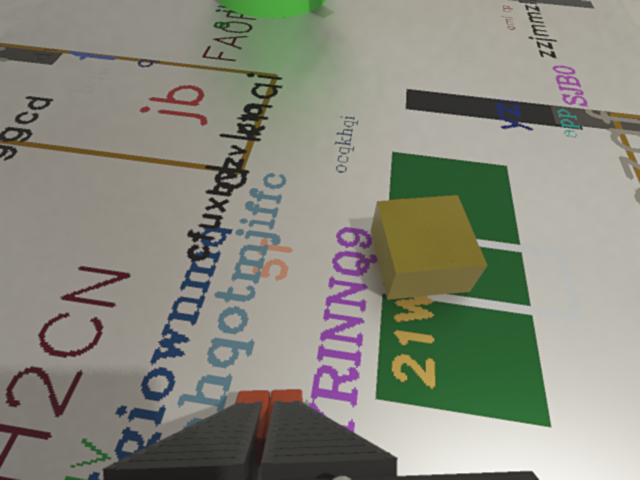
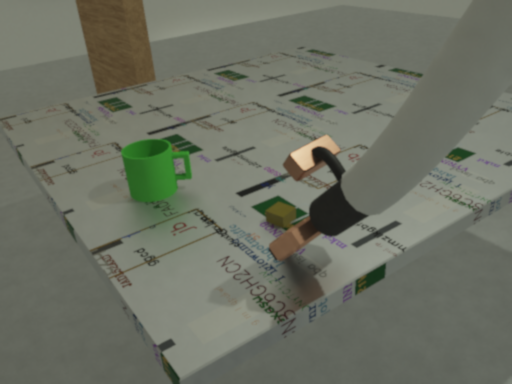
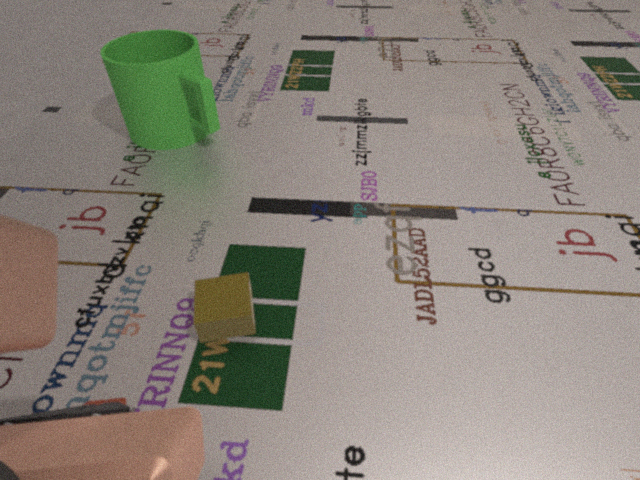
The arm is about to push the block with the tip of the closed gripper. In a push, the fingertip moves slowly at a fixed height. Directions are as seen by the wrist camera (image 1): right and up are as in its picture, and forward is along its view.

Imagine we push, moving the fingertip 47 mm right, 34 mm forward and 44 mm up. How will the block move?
It slides along with almost no turn.

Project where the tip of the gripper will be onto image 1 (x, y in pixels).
(401, 253)
